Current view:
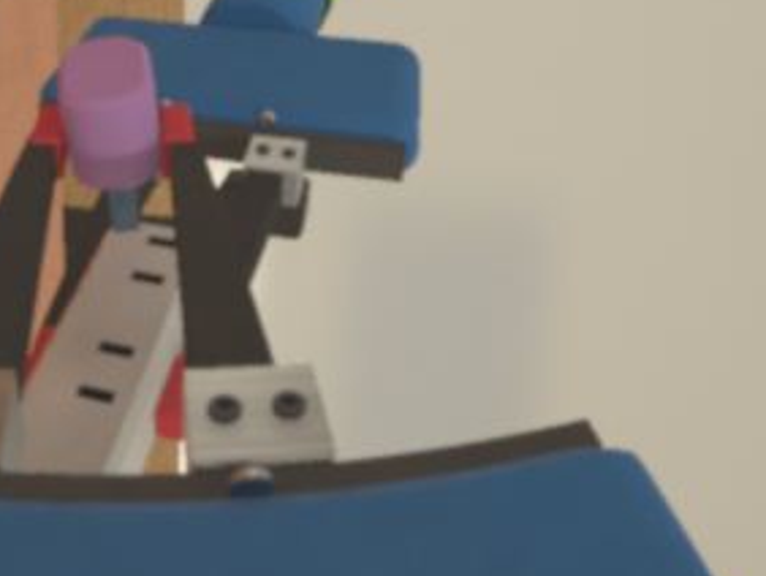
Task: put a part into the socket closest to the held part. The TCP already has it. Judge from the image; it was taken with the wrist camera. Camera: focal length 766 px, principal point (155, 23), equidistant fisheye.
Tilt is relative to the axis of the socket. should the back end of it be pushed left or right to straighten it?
right
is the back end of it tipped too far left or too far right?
left
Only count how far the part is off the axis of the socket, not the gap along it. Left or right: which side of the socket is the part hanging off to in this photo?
left
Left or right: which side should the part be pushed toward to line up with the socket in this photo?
right
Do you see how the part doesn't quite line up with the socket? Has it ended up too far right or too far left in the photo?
It's ended up too far left.
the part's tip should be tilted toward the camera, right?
no
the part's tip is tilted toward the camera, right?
yes
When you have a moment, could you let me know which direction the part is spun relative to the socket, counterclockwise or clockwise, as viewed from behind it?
Counterclockwise
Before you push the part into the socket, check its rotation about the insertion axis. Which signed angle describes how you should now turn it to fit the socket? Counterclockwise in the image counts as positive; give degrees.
-23°
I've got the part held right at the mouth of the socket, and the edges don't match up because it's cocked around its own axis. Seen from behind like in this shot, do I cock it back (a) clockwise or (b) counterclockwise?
a
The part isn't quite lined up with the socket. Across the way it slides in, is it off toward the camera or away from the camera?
away
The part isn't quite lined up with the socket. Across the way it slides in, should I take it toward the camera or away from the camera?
toward
